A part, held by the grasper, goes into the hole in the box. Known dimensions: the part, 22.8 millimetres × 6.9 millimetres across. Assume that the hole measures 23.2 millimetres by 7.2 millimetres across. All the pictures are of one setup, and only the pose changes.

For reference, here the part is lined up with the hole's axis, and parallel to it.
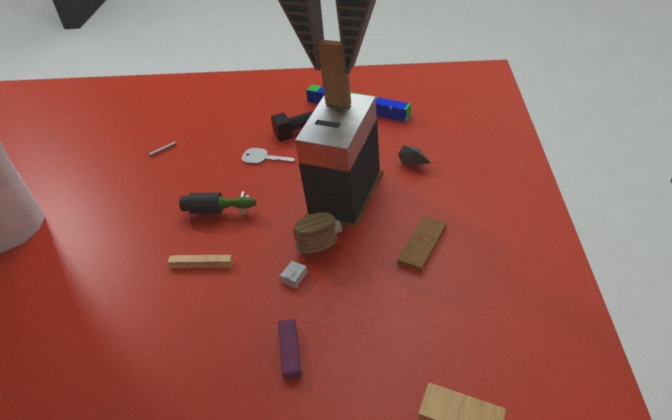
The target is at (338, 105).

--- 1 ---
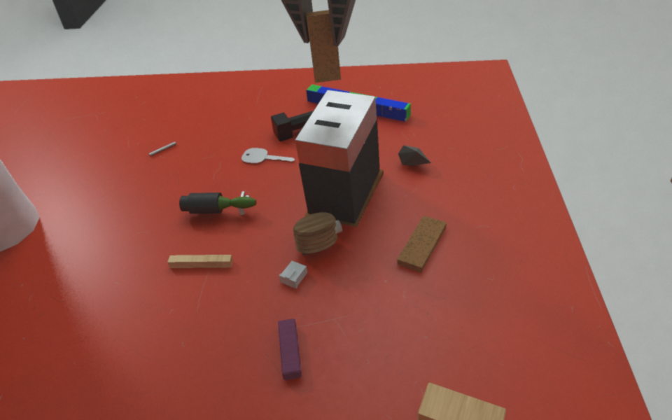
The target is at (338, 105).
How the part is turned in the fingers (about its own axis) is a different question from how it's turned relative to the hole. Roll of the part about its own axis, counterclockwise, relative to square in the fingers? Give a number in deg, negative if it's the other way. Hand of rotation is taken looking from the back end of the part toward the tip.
26

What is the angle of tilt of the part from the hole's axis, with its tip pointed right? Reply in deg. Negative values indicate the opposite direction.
-1

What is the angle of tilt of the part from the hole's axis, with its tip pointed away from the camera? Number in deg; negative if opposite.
0
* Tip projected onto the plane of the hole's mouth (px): (331, 107)

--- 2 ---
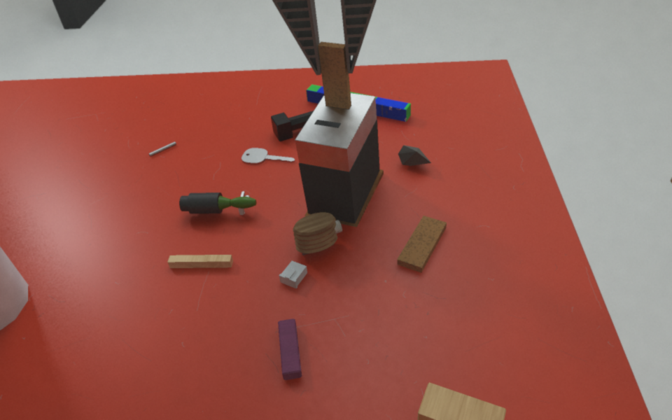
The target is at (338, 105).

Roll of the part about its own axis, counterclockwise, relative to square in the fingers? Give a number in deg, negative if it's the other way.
-17

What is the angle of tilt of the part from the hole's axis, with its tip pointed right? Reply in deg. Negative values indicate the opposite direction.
0

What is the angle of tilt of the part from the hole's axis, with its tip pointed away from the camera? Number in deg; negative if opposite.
0
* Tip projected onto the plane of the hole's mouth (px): (338, 105)

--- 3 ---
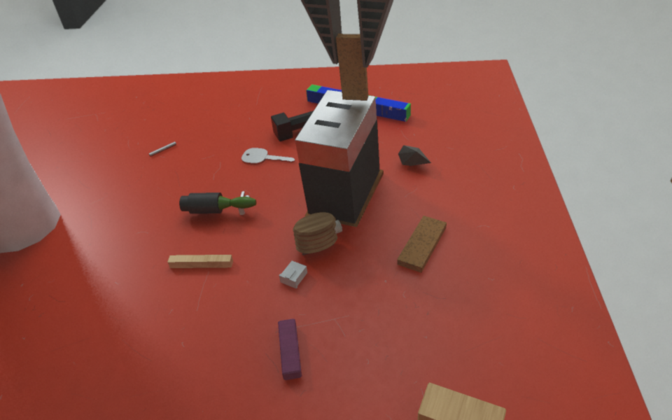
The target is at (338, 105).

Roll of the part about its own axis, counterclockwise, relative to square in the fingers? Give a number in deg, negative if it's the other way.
8

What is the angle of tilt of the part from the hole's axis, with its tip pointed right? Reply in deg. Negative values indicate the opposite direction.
0

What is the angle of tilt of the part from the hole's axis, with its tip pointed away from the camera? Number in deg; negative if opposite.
-1
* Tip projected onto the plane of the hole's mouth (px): (355, 102)

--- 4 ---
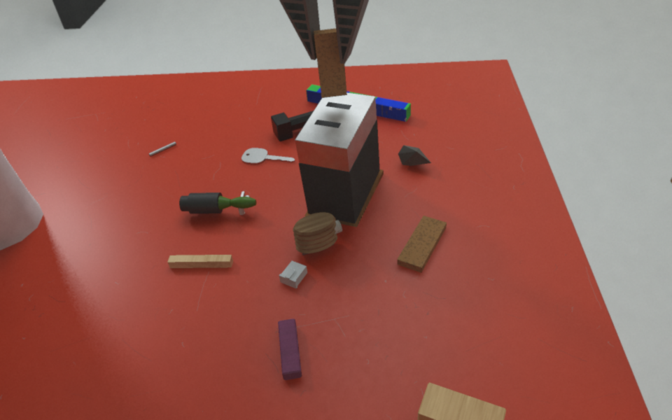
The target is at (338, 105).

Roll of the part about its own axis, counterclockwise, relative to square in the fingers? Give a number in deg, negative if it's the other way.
26

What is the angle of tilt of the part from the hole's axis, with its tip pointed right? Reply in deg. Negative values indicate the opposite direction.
-1

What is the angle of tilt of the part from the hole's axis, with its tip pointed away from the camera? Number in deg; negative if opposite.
0
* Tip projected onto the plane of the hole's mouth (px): (335, 106)
